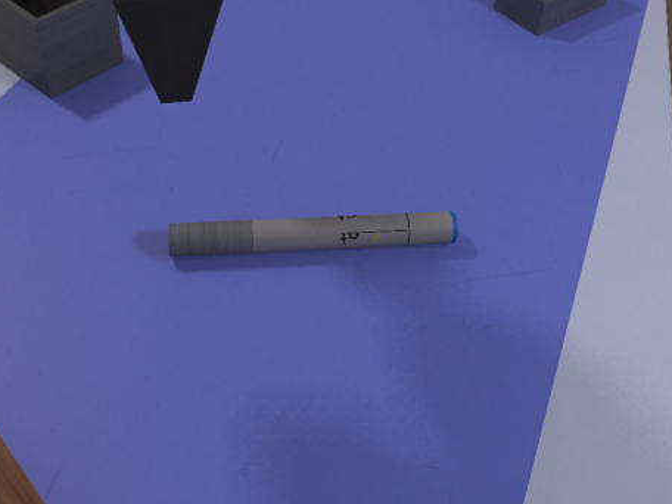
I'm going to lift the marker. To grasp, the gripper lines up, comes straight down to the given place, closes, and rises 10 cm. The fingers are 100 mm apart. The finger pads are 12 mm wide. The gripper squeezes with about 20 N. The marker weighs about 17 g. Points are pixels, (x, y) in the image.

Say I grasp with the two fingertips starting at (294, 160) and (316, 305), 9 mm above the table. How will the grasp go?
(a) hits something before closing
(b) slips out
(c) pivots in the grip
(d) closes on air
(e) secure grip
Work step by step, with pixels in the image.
Way in: clear.
The fingers overlap it by 7 mm from their tips.
Width at the pads: 15 mm
Once gripped, the pads press on it about 10° from head-on.
Weight: about 17 g
Center of mass: (313, 233), 4 mm horizontally from the middle of where it's gripped
The pads can hold that.
Answer: e
